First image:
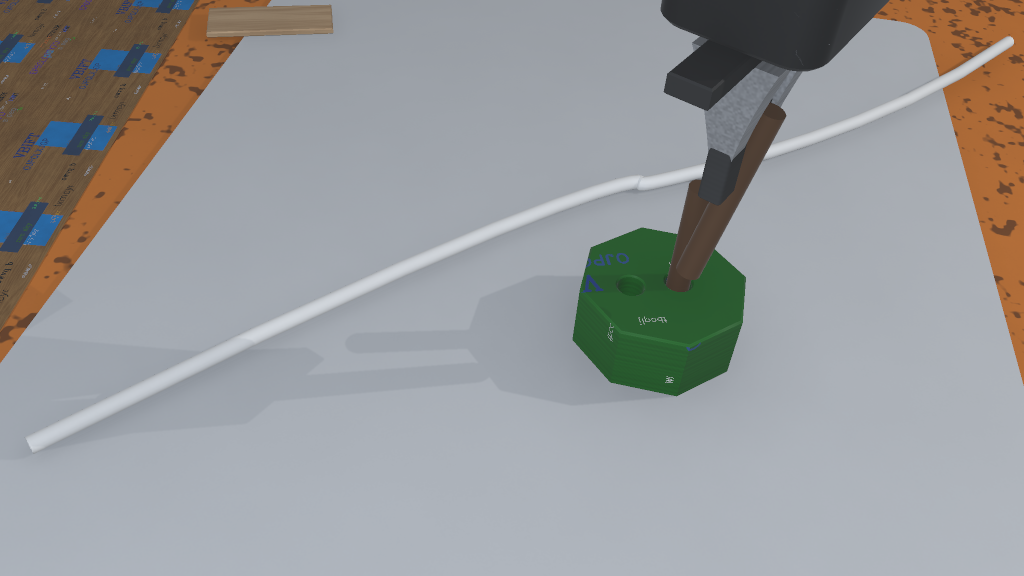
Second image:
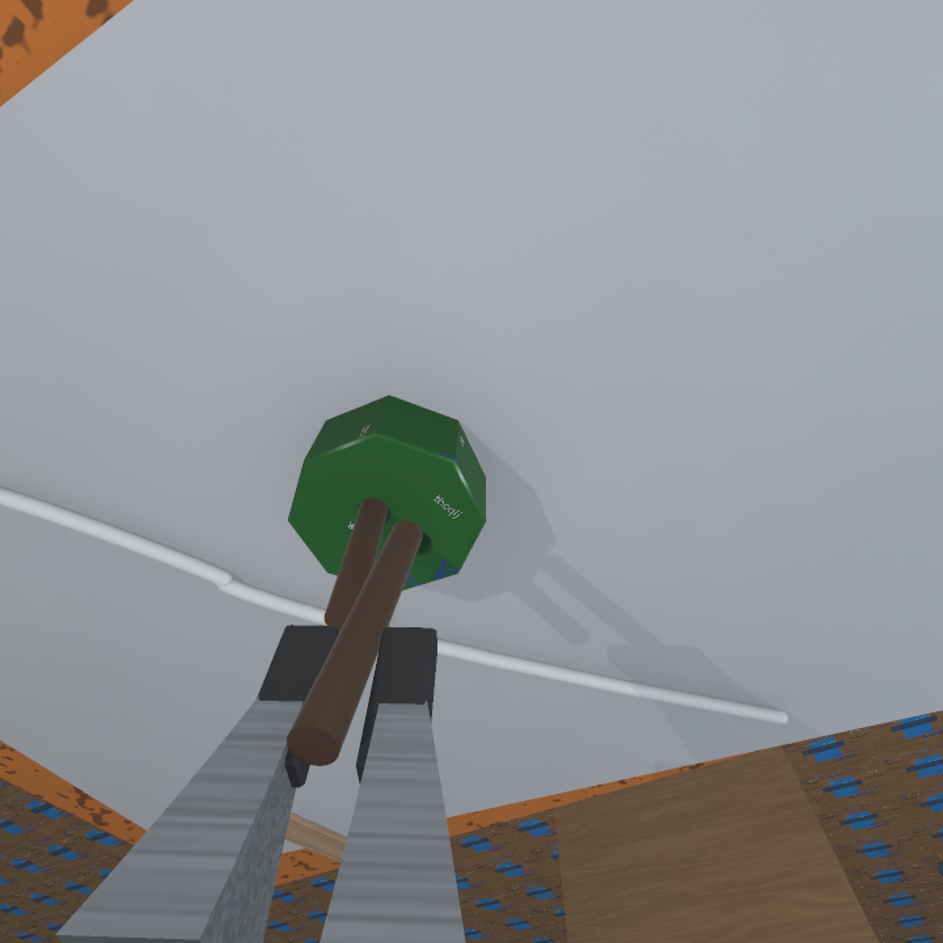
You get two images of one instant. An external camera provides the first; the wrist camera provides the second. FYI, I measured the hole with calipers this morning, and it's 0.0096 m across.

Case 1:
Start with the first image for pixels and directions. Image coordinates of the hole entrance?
(631, 285)
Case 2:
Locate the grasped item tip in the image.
(688, 270)
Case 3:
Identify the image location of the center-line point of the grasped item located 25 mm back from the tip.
(717, 214)
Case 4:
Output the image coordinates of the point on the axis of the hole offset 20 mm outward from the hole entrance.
(639, 242)
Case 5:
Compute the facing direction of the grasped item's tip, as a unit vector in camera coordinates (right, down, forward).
[-0.24, 0.68, 0.69]
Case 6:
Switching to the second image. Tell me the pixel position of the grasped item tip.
(407, 534)
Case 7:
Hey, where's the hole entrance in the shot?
(416, 544)
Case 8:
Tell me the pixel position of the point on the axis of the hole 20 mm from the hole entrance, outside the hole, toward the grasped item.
(408, 590)
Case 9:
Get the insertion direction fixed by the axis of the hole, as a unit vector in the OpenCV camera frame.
[0.03, -0.53, 0.85]
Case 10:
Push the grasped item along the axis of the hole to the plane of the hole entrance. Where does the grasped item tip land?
(414, 493)
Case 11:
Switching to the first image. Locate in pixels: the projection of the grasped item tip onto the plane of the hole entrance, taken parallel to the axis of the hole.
(678, 310)
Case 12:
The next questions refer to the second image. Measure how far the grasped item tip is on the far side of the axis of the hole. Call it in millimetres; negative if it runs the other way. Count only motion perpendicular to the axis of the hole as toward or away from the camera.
-18.7
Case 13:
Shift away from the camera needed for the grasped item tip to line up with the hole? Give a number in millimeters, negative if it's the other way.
18.7
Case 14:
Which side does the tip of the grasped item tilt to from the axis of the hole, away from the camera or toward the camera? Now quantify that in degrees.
8.2° away
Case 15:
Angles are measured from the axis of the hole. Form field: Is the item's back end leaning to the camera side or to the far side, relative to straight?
The back end leans 8.2° to the camera side.
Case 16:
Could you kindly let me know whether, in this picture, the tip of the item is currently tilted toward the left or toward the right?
The tip is tilted toward the right.
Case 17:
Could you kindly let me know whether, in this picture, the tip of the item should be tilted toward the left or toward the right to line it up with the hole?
The tip should be tilted toward the left.
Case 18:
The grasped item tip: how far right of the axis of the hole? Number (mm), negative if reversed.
-3.1
